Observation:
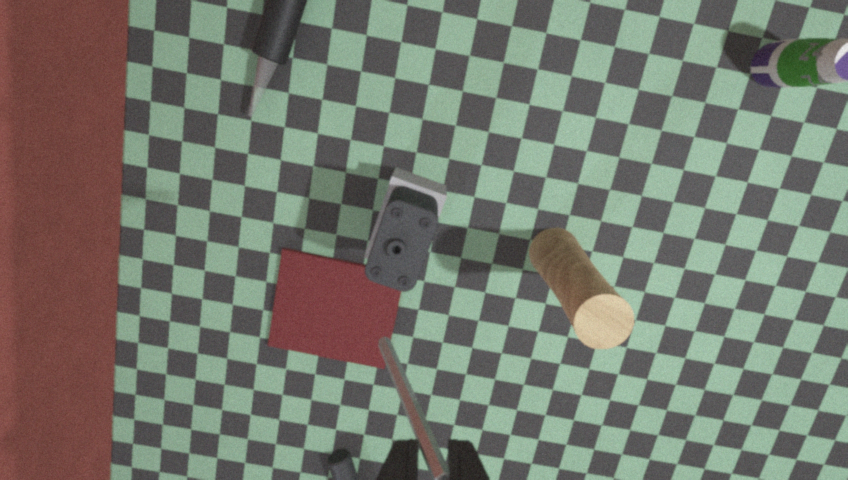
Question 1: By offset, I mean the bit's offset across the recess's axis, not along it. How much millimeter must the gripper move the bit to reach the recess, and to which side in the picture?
2.2 mm to the left
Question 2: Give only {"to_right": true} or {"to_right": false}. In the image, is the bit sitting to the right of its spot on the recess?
{"to_right": true}
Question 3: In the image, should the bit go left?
Yes
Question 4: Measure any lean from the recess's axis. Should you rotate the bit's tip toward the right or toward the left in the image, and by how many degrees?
Toward the right, 16.4°
